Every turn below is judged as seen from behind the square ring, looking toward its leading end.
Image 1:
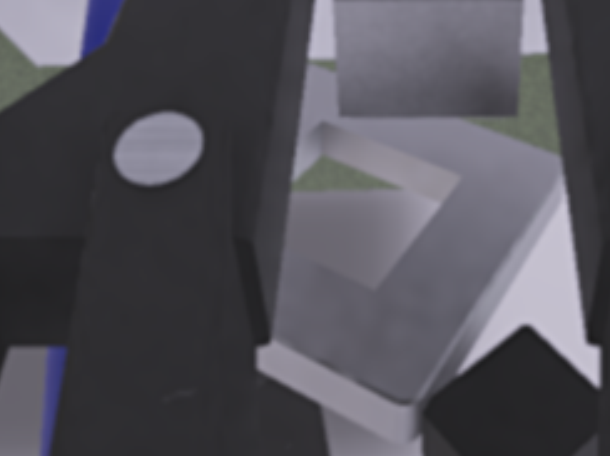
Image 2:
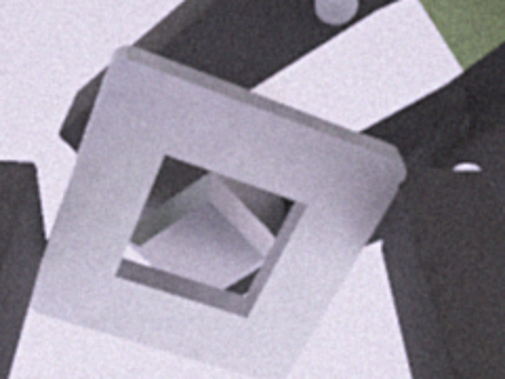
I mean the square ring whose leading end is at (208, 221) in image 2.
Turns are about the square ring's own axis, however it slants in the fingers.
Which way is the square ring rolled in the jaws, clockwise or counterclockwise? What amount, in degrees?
21.2 degrees clockwise
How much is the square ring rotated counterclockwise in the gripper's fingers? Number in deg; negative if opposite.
-21.2
